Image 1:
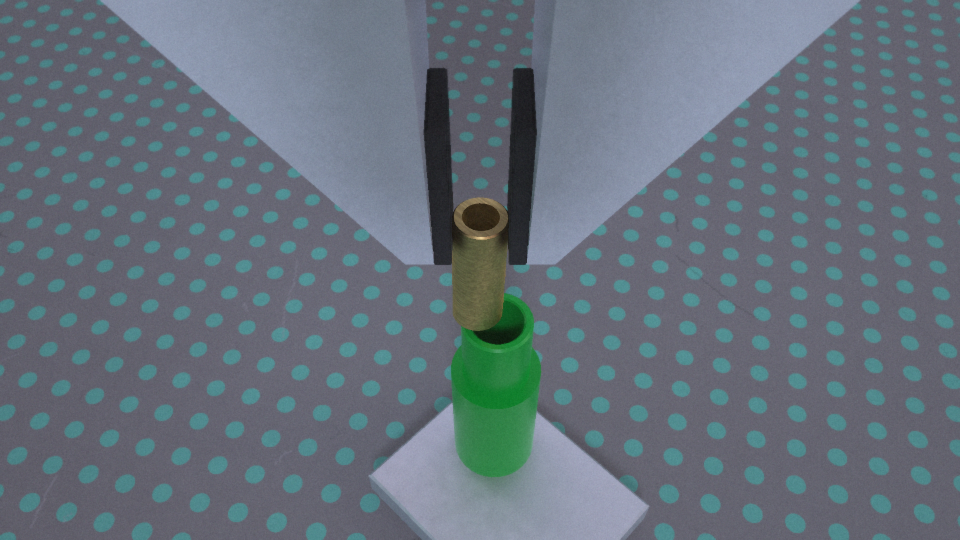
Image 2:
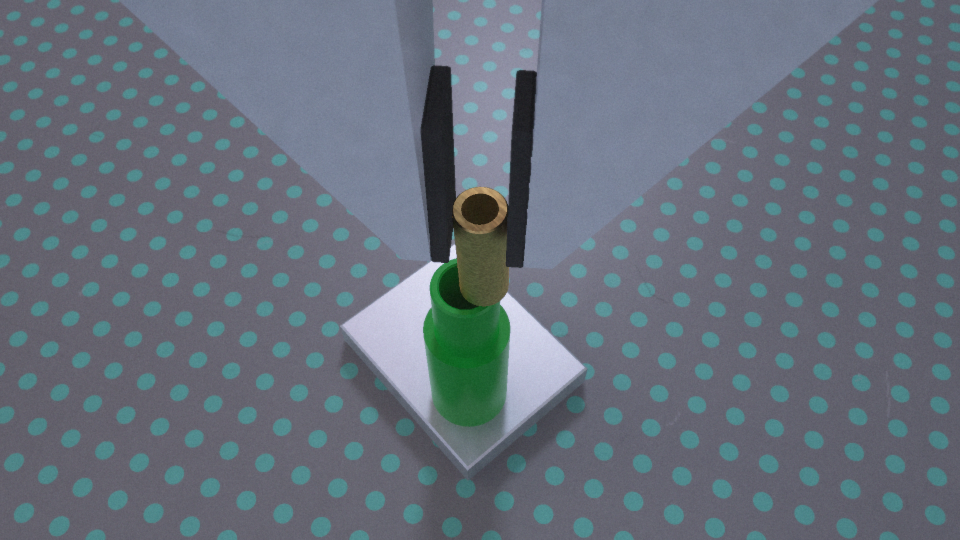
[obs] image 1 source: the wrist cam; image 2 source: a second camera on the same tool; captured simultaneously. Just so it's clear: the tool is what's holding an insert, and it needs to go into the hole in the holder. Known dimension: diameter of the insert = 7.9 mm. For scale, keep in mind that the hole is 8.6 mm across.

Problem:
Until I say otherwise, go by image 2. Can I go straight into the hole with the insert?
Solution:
Not yet. Move the insert 3.1 mm left and 1.0 mm to the far side. Then guide it straight in.

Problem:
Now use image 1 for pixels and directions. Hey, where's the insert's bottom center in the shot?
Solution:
x=477, y=310

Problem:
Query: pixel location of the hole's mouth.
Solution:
x=497, y=320

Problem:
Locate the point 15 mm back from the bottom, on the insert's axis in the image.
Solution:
x=479, y=247

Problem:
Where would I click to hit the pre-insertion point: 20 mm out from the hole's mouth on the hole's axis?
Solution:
x=499, y=239

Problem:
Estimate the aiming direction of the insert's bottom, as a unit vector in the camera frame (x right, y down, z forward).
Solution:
[-0.02, 0.63, 0.78]

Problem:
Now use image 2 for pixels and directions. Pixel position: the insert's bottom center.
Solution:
x=484, y=284

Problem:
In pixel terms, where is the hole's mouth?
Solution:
x=465, y=285

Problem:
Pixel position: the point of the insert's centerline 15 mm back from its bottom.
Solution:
x=481, y=233

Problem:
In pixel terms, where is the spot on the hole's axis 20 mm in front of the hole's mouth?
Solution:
x=462, y=213

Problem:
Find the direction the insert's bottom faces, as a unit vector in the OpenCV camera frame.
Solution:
[0.03, 0.50, 0.87]

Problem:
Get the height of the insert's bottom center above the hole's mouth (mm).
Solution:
1.9

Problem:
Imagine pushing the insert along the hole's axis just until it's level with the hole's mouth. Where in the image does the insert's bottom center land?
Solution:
x=484, y=290

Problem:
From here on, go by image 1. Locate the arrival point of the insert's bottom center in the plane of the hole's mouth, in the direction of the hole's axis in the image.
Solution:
x=477, y=316

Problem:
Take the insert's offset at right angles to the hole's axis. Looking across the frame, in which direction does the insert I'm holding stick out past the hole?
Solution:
To the left.

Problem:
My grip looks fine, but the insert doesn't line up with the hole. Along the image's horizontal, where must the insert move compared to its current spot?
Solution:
To the right of it.
